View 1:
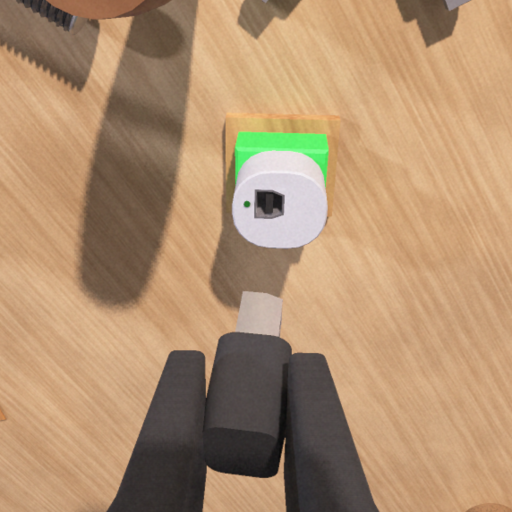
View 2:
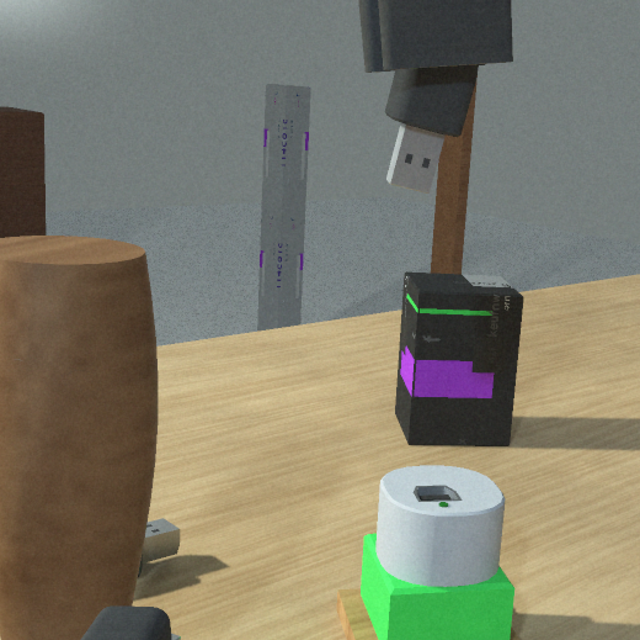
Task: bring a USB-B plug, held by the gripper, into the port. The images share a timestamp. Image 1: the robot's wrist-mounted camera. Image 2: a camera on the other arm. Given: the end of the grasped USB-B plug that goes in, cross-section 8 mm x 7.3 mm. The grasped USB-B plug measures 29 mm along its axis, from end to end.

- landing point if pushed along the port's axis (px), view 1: (271, 170)
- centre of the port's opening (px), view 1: (269, 204)

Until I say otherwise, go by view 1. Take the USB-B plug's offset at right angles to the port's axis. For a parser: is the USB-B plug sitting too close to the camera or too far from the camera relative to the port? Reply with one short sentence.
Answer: It is too close to the camera.
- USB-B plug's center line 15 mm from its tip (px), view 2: (426, 110)
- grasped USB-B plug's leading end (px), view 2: (405, 185)

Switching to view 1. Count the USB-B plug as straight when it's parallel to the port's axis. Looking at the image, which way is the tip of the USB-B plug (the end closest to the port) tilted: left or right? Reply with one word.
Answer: right

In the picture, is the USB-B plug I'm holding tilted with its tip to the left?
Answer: No
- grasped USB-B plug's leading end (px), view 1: (262, 306)
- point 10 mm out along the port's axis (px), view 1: (268, 220)
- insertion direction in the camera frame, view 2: [-0.08, 0.96, 0.25]
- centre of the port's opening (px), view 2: (435, 493)

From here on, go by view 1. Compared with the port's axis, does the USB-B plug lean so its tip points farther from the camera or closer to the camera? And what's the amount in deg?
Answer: 10.7° closer
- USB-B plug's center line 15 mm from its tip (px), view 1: (252, 373)
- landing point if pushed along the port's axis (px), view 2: (385, 494)
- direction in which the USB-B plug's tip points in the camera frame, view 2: [-0.27, 0.93, 0.26]
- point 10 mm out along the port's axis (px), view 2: (439, 449)

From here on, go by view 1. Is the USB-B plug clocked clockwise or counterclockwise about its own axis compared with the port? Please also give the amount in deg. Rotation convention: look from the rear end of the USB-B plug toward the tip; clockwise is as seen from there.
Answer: 0.0°

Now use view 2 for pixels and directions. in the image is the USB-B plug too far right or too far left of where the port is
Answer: too far left

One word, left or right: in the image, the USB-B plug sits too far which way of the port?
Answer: left

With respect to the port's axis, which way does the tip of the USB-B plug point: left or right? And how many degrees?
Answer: 11.3° left
